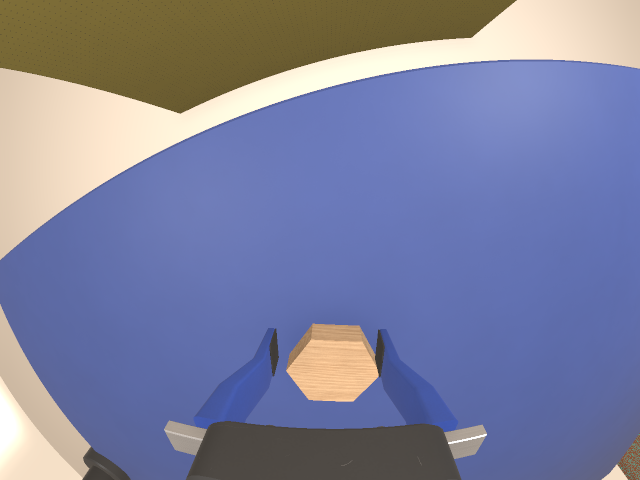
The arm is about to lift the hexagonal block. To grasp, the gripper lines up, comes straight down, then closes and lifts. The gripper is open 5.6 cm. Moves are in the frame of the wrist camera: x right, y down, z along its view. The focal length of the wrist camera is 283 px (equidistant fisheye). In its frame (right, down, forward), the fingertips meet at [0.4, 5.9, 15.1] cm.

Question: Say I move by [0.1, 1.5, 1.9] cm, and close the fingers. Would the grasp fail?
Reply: Yes.

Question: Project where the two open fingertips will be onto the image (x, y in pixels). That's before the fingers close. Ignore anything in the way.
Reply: [284, 354] and [371, 355]

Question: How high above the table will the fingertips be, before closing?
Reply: 0.8 cm

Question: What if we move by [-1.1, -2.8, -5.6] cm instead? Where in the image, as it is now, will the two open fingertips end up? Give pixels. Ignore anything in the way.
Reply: [224, 325] and [380, 329]

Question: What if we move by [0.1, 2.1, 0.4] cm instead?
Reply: [282, 372] and [375, 372]
